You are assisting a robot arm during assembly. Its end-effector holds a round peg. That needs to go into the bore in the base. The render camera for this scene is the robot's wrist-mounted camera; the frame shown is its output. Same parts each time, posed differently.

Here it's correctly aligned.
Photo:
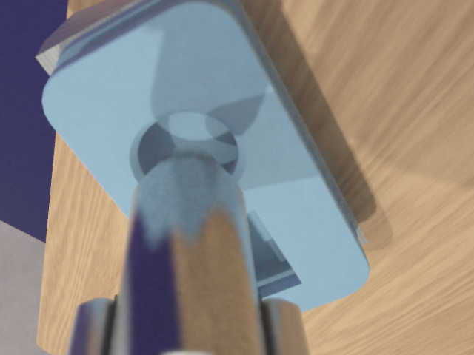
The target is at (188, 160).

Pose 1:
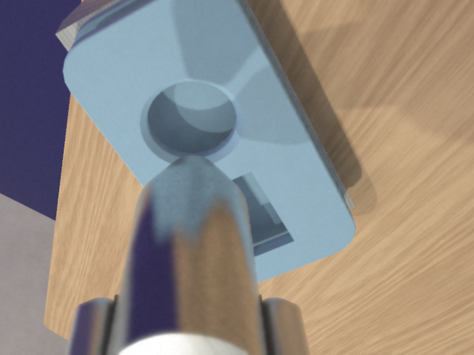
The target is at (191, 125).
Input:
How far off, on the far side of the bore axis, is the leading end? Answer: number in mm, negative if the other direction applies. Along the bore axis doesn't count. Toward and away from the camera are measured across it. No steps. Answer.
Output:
2.3
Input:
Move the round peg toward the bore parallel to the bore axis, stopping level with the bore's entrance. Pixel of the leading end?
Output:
(192, 131)

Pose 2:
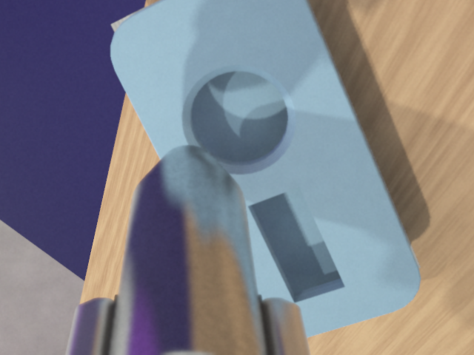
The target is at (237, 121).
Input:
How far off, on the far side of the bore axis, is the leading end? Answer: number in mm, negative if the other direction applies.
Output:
12.6
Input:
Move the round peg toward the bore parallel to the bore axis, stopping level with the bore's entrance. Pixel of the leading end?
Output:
(194, 152)

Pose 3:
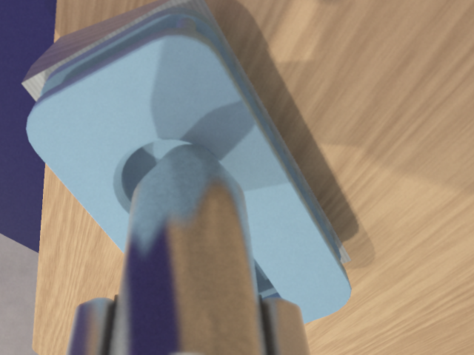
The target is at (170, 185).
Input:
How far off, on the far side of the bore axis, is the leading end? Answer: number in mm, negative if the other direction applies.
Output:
-7.9
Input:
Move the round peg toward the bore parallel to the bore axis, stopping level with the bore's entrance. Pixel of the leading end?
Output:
(188, 161)

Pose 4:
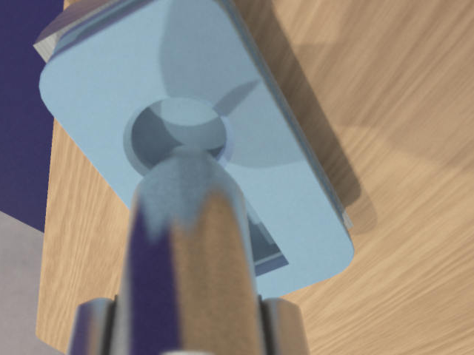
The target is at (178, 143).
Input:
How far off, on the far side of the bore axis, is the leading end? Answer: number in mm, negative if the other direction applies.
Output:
-0.1
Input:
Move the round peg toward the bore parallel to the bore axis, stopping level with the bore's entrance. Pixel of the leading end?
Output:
(188, 143)
